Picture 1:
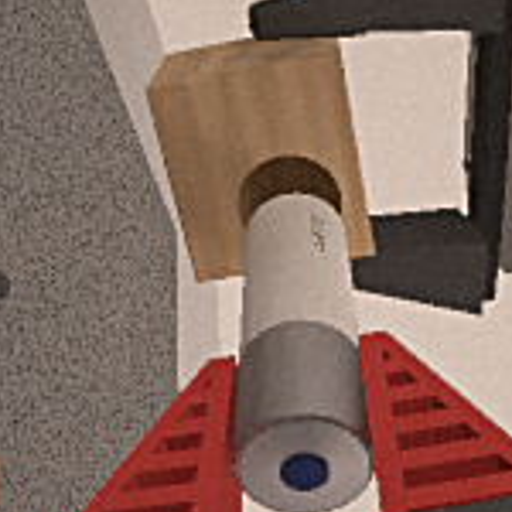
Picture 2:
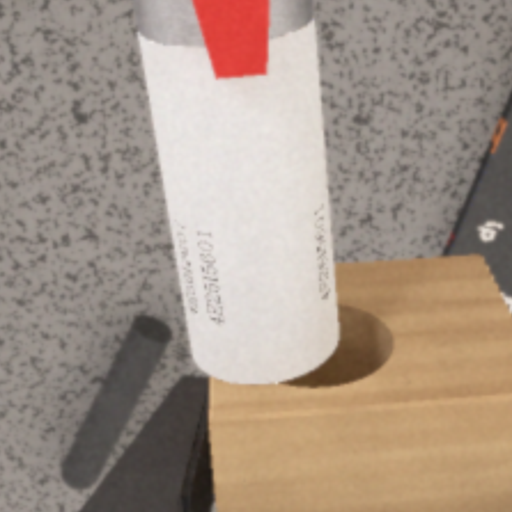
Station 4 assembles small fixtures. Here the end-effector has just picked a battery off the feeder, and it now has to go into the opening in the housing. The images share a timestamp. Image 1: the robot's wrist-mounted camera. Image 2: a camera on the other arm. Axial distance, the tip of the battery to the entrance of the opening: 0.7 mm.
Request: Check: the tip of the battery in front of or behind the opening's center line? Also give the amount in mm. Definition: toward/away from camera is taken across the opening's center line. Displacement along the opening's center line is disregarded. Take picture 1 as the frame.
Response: Behind, 7.3 mm
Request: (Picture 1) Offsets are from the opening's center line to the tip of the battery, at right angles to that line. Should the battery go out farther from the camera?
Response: No
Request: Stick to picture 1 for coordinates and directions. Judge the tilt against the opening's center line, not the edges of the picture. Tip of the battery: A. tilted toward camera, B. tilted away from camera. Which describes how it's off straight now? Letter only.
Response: A
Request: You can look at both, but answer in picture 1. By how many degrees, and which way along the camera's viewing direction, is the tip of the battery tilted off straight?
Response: 3.0° toward the camera
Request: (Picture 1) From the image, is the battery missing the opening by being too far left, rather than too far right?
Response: No
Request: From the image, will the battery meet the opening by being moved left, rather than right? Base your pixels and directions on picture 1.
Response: Yes
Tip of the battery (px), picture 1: (295,237)
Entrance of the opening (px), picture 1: (289,204)
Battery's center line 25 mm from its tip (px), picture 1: (298,301)
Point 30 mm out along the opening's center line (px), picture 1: (287,271)
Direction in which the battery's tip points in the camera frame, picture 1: [-0.03, -0.58, 0.82]
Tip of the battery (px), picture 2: (266,341)
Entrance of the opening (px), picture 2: (318,342)
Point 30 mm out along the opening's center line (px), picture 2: (313,149)
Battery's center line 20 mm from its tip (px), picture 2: (251,218)
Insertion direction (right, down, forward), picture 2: [-0.01, 0.90, 0.44]
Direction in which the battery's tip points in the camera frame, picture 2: [0.05, 0.89, 0.46]
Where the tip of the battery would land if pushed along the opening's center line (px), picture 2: (266,345)
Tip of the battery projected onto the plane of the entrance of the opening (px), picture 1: (295,235)
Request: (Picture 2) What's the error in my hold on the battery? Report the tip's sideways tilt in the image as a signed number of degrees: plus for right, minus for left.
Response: 3.2°
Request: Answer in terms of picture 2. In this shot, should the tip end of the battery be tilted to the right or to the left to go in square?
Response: It should be tilted to the left.
